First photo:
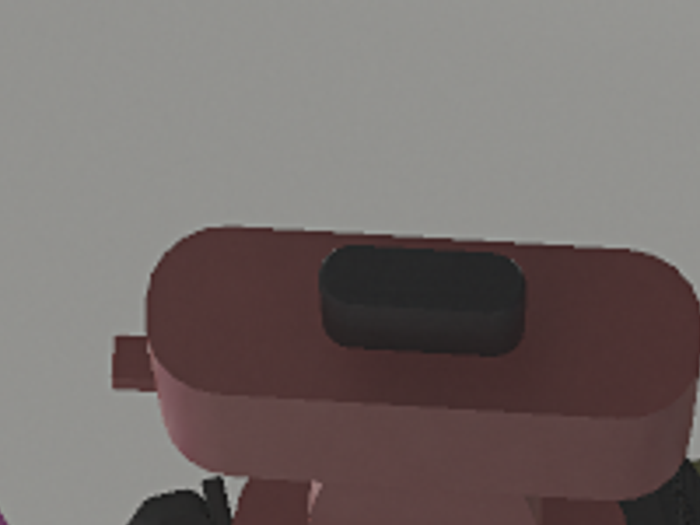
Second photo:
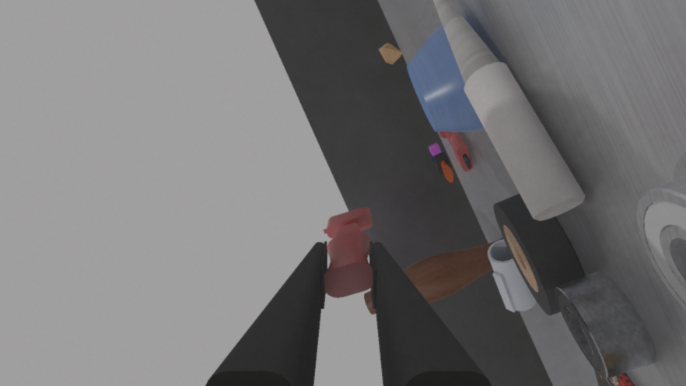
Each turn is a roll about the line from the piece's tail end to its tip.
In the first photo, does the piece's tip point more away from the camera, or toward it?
toward
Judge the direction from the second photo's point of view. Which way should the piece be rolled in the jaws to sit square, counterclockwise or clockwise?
clockwise
